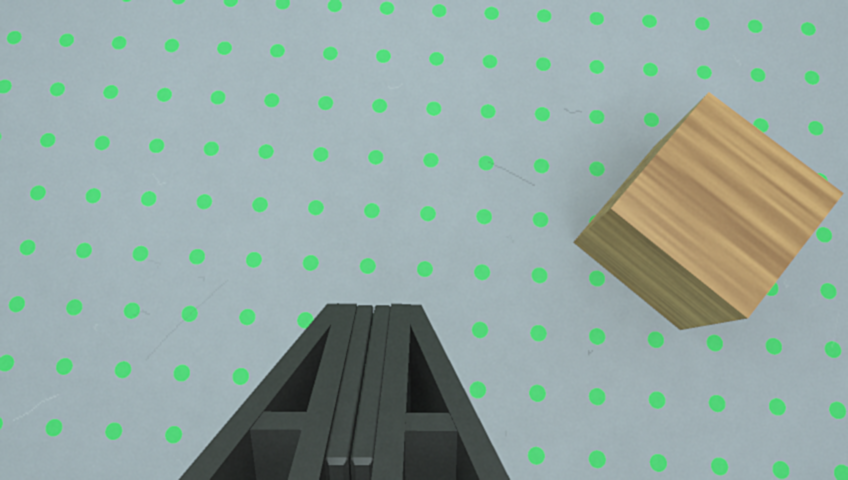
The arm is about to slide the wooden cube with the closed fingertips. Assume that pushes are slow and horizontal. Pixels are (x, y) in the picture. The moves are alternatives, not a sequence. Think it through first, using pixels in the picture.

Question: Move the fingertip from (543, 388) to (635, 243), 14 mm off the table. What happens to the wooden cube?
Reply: Center of mass: (693, 220)
Looking along the push, its line passes 8 mm left of the center of mass.
Pushing on the left turns it clockwise.
Answer: It slides, and turns clockwise by about 15° (seen from above).

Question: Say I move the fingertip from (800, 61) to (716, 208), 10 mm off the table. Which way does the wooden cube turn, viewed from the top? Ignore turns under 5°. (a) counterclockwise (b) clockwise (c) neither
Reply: Center of mass: (693, 220)
Looking along the push, its line passes 6 mm left of the center of mass.
Pushing on the left turns it clockwise.
Answer: b
